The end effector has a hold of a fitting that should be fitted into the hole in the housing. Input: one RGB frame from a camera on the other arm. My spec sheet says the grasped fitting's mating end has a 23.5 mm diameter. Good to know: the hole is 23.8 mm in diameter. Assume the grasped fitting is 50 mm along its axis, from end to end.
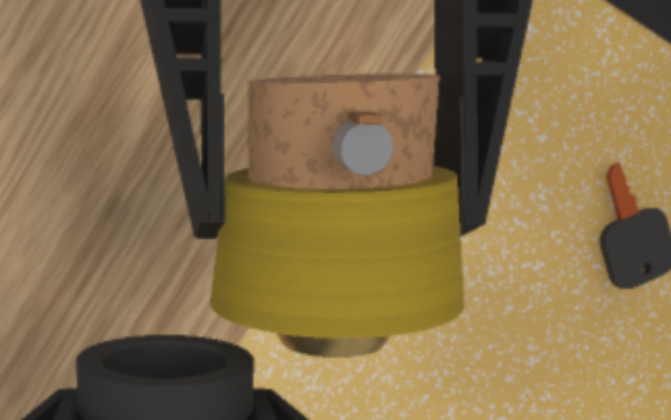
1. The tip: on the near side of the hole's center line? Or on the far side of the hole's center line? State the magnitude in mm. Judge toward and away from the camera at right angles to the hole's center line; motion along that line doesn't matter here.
13 mm to the far side
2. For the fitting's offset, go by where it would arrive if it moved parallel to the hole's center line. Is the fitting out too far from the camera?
Yes
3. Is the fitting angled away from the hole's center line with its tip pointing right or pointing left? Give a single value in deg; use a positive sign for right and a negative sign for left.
2
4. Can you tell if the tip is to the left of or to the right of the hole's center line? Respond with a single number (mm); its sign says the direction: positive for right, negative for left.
32
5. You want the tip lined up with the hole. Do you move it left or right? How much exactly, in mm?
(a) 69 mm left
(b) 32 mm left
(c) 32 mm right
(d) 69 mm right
b
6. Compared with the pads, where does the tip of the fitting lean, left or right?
right
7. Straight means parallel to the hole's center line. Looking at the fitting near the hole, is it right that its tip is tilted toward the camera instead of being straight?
No
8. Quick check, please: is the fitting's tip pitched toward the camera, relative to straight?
No
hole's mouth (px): (165, 357)
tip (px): (332, 340)
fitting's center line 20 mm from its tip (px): (336, 241)
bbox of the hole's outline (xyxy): [102, 341, 227, 376]
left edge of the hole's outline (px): (103, 356)
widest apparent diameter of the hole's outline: 125 px
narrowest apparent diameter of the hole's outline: 36 px
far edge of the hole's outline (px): (170, 341)
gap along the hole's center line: 1 mm
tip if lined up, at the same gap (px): (165, 354)
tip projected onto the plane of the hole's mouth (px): (332, 344)
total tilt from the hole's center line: 3 degrees
